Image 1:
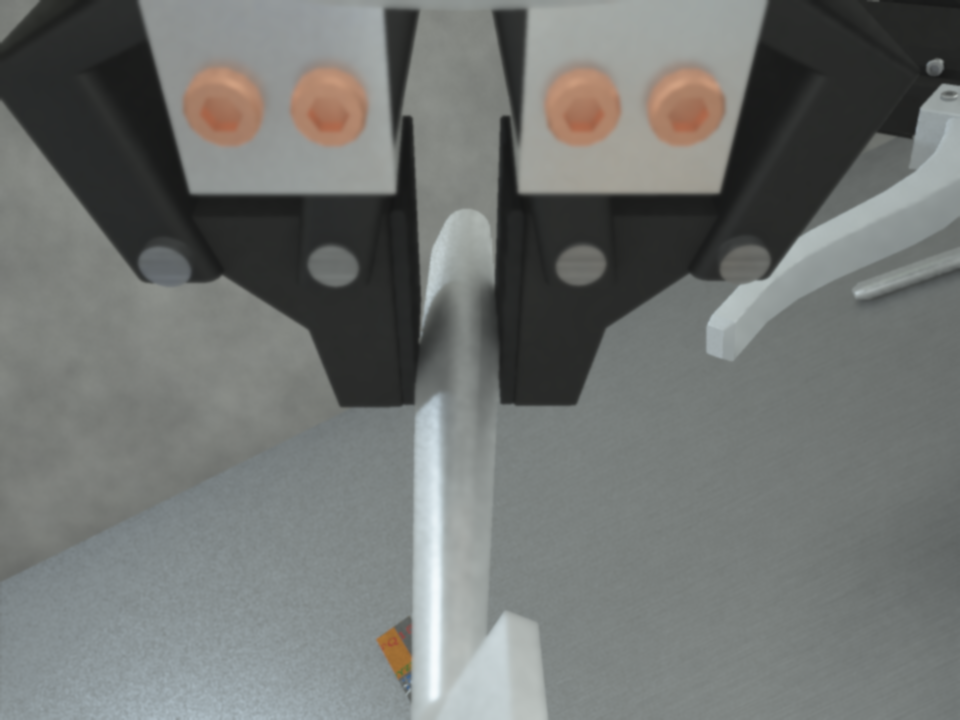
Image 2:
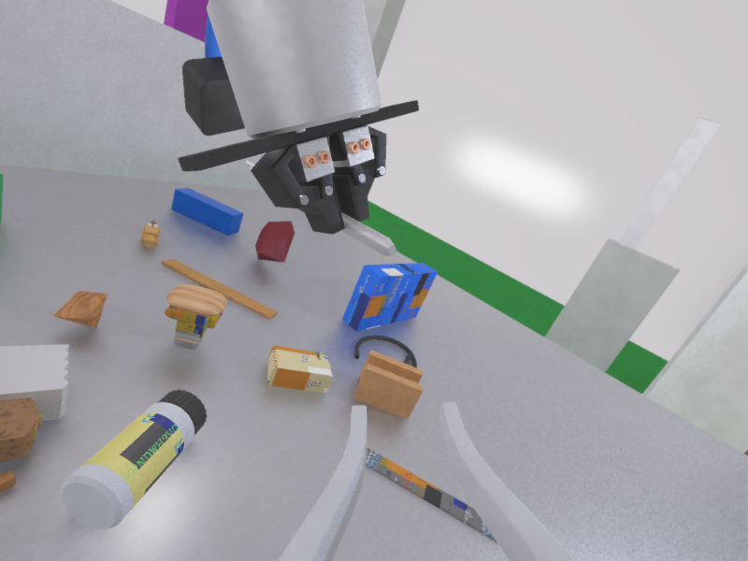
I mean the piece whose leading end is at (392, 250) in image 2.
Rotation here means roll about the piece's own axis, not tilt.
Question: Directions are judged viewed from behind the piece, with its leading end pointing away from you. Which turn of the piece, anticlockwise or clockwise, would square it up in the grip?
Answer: Anticlockwise

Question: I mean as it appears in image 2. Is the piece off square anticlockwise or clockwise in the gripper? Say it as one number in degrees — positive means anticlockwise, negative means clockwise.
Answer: 27

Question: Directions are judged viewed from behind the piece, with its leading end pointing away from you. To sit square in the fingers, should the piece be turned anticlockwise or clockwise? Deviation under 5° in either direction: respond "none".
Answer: Anticlockwise

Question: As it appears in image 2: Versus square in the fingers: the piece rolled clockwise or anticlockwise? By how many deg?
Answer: Anticlockwise, 27°
